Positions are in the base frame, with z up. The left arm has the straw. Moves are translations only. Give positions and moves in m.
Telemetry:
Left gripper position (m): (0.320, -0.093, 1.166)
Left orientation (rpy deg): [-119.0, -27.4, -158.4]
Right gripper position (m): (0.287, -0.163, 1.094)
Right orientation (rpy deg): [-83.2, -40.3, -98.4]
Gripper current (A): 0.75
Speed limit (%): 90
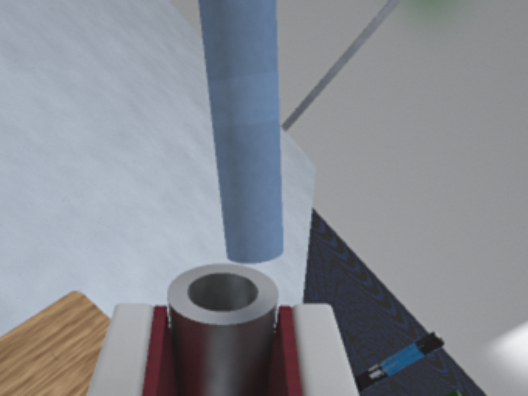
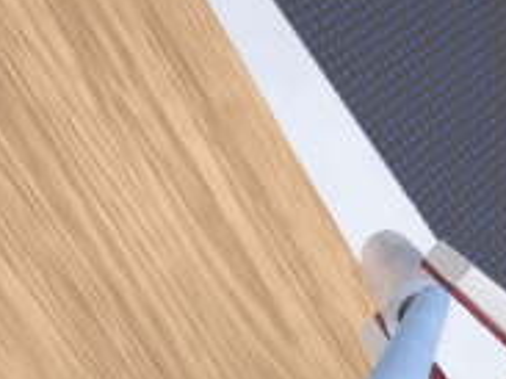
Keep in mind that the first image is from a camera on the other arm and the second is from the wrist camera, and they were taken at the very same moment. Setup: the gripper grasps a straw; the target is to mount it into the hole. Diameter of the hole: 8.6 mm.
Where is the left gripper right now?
(0.320, -0.093, 1.166)
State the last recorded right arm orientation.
[-83.2, -40.3, -98.4]
